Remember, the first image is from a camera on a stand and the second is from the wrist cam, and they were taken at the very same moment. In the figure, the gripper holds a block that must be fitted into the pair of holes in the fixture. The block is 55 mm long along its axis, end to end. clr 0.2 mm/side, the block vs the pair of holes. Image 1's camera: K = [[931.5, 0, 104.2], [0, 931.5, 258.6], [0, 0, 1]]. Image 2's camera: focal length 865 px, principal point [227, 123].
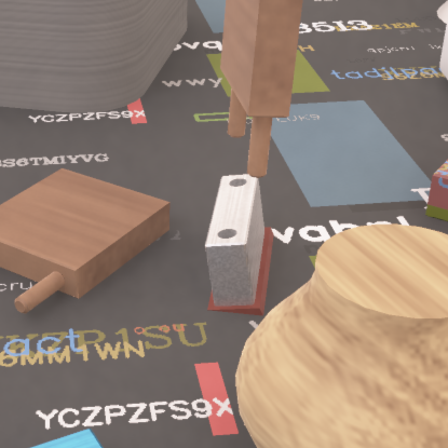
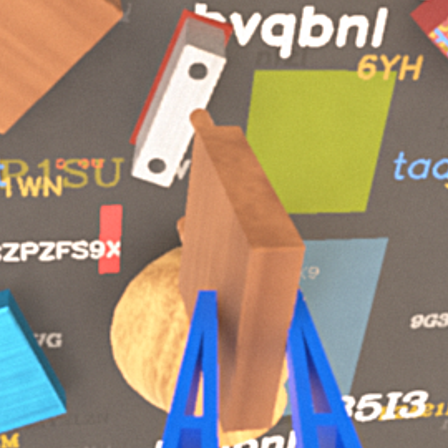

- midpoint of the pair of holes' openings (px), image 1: [232, 206]
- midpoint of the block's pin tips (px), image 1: [245, 154]
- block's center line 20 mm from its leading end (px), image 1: [254, 68]
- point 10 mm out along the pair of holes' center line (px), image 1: [227, 169]
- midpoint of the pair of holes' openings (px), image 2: [176, 120]
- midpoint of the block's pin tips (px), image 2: [191, 170]
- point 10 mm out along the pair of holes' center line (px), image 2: [175, 142]
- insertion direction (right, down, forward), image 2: [-0.02, -0.48, 0.88]
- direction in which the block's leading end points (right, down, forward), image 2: [-0.24, -0.45, 0.86]
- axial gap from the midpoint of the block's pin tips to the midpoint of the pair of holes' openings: 14.6 mm
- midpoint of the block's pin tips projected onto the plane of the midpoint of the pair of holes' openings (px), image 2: [193, 136]
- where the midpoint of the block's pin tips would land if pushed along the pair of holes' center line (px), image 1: [252, 210]
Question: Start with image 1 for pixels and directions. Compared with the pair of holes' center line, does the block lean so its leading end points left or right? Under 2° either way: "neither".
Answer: left
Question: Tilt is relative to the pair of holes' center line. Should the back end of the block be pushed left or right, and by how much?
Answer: Left, 12°
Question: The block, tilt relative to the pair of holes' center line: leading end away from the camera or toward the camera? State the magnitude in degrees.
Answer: 4° toward
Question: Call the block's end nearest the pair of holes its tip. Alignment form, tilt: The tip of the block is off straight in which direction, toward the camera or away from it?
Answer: The tip is off straight by 4° toward the camera.
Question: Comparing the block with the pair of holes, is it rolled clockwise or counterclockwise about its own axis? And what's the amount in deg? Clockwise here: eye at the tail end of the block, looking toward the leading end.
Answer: 15° counterclockwise
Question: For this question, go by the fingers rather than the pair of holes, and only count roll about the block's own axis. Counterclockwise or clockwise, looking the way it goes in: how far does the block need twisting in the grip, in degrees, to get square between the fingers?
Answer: counterclockwise, 8 degrees
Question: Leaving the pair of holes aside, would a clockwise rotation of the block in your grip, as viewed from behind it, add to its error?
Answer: Yes
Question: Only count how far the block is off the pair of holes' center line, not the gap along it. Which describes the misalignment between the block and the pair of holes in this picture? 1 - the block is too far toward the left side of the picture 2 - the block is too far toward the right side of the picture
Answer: 2
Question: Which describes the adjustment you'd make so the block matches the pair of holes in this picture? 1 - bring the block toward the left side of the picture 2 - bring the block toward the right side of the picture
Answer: 1
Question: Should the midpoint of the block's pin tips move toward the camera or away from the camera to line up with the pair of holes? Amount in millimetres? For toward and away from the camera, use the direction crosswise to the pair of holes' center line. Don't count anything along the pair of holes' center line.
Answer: 3.3 mm away
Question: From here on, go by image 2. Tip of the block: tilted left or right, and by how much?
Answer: Left by 13°
